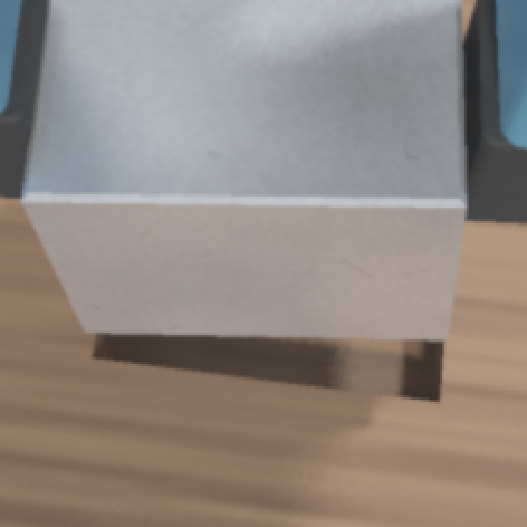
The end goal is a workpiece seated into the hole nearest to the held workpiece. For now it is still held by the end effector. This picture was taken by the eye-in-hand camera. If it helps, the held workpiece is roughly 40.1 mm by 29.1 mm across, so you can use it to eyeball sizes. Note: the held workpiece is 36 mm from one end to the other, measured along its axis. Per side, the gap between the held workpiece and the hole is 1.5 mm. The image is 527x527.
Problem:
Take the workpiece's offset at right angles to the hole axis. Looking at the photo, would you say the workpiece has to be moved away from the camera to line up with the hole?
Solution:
Yes

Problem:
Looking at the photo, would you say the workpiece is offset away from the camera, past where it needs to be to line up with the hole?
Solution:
No

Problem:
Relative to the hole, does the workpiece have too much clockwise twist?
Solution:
No.

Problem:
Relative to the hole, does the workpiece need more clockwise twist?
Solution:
Yes.

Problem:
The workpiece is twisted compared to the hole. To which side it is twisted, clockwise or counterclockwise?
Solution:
Counterclockwise

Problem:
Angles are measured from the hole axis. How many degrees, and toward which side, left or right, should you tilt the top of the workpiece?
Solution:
3 degrees, right

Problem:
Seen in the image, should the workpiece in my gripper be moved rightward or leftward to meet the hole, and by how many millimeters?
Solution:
Rightward, 1 mm
